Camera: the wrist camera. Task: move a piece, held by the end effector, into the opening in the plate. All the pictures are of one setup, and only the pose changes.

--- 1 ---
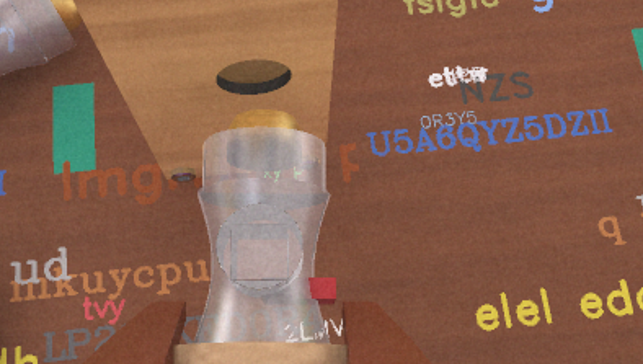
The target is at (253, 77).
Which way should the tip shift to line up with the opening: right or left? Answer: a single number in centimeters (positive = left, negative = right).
0.15
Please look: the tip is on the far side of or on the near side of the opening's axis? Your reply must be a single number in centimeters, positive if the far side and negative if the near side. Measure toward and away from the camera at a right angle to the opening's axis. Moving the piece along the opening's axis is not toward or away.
-0.09
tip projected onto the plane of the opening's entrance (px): (260, 75)

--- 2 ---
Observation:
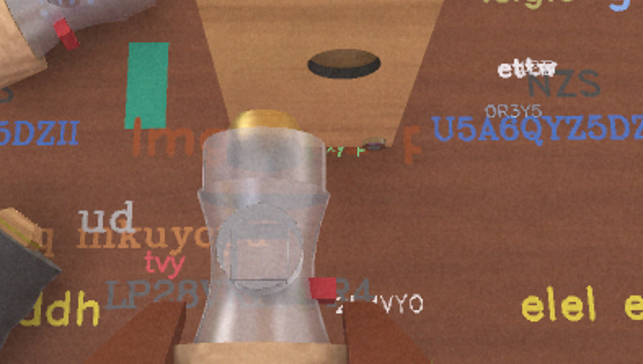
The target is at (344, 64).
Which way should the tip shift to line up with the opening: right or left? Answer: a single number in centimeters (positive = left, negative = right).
-1.69
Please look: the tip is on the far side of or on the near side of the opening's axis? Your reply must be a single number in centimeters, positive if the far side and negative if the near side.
-0.54
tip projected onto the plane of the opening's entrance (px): (265, 54)

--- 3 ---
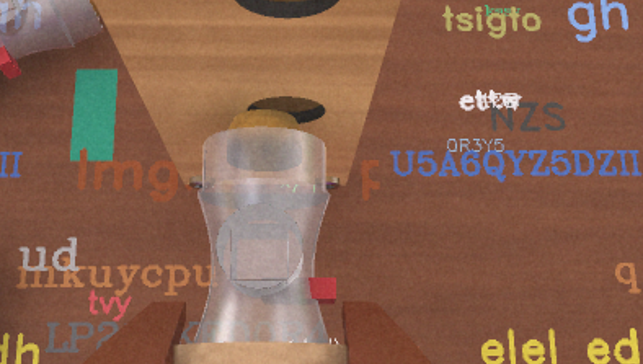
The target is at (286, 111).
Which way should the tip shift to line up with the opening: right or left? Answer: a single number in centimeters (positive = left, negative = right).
-0.44
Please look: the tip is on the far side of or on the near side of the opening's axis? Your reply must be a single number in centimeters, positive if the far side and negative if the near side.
0.15
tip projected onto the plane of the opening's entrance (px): (265, 113)

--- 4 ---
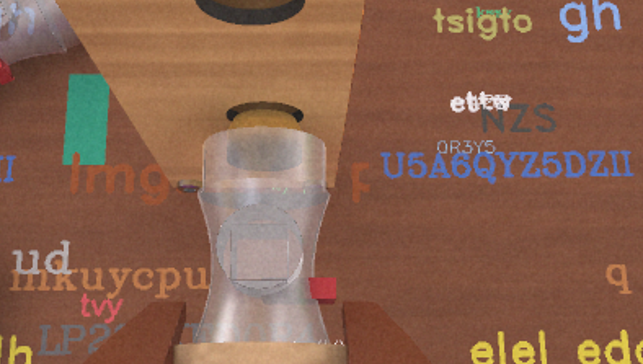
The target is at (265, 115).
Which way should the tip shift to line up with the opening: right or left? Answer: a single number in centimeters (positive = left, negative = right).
0.00
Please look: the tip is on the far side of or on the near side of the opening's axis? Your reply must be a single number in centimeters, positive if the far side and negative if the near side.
0.00
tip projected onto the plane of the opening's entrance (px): (265, 115)

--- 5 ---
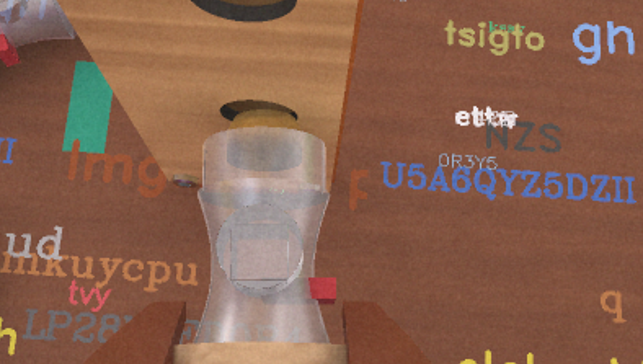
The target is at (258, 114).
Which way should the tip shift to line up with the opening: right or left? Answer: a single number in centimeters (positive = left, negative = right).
0.13
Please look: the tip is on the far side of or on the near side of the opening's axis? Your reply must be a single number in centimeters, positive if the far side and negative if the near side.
0.12
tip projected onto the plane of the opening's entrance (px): (265, 117)

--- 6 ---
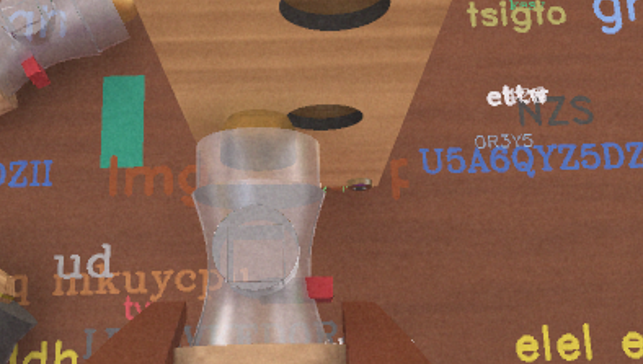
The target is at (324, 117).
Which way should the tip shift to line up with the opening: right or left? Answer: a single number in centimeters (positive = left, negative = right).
-1.37
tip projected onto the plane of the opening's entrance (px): (258, 119)

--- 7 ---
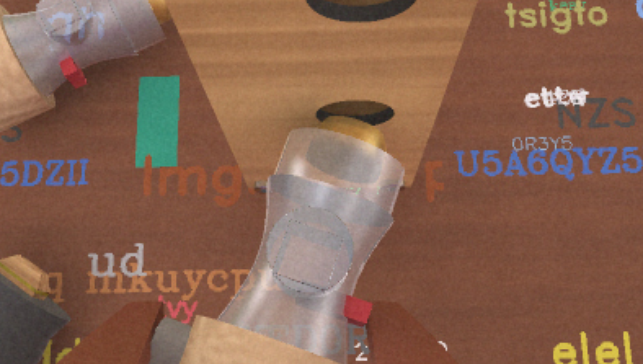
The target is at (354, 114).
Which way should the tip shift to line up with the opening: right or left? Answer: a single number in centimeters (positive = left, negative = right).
-0.01
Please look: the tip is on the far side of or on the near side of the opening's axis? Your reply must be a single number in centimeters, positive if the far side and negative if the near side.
0.19
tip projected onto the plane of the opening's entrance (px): (354, 117)

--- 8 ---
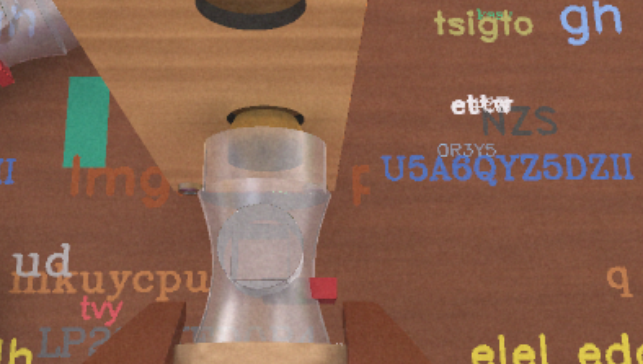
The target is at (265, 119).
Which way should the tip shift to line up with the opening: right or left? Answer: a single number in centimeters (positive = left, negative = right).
0.00
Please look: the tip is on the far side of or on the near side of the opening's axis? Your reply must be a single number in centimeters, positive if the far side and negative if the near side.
0.00
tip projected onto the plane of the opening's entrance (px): (265, 119)
